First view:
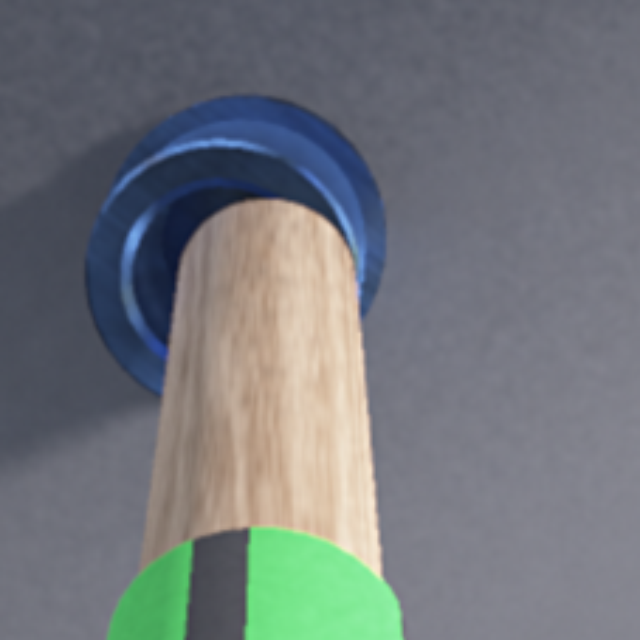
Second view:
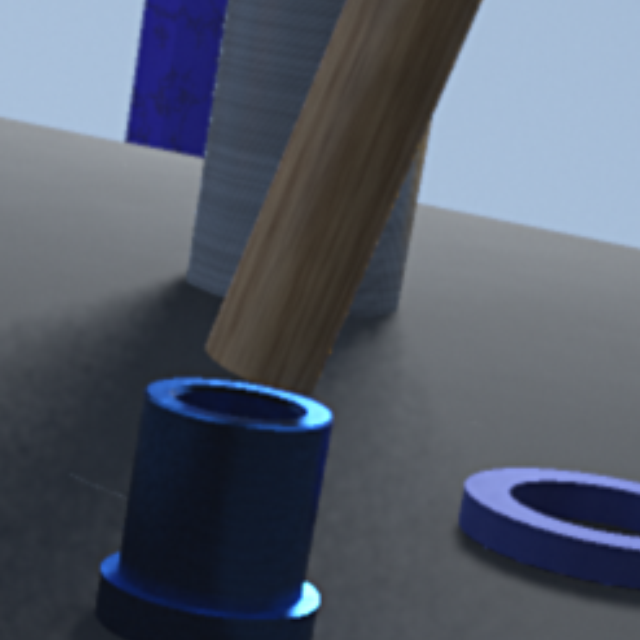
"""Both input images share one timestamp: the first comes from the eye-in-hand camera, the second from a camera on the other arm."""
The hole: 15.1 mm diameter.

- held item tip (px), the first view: (267, 283)
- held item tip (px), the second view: (260, 367)
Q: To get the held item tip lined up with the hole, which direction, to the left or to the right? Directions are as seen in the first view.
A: left
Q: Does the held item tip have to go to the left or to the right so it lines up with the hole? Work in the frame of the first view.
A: left
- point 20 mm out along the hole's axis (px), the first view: (196, 324)
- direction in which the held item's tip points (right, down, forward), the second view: [-0.33, 0.86, 0.39]
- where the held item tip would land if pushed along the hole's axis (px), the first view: (270, 275)
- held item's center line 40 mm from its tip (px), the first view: (261, 539)
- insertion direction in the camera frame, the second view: [-0.12, 0.95, 0.30]
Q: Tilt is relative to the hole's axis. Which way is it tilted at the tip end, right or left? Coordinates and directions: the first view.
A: left
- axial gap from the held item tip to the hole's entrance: 0.0037 m
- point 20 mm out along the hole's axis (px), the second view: (266, 233)
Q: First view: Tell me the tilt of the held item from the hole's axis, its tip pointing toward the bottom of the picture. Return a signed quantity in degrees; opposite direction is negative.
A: -14
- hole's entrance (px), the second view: (238, 401)
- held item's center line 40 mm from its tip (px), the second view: (394, 47)
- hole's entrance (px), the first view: (222, 280)
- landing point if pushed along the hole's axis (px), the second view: (255, 397)
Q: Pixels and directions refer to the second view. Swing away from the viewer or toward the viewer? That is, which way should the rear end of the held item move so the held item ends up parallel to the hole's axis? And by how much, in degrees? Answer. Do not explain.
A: away, 5 degrees
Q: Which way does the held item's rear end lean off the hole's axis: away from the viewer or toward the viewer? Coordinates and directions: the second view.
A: toward
